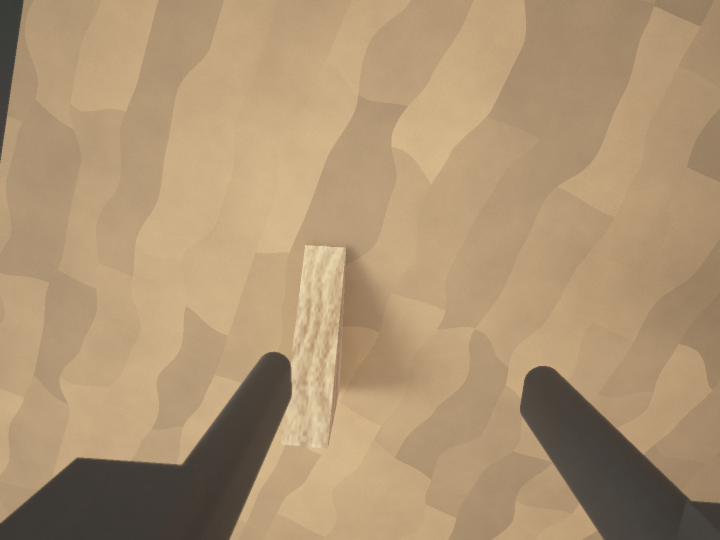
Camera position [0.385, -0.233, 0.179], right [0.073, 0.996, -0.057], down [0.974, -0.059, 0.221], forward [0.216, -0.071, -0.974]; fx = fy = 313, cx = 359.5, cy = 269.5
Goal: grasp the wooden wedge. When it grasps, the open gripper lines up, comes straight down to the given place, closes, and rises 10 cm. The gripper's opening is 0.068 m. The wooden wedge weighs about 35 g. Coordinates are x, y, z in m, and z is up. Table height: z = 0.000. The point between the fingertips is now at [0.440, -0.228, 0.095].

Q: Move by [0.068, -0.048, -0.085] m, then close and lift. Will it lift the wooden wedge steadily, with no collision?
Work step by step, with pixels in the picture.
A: Open fingertips: [266, 403] and [375, 409]
Their height above the table: 0.011 m
Way in: clear.
The fingers overlap it by 0.039 m from their tips.
Width at the pads: 0.022 m
Once gripped, the pads press on it about 5° from head-on.
Weight: about 35 g
Center of mass: [318, 354], 0.032 m horizontally from the middle of where it's gripped
The pads can hold that.
Answer: Yes.
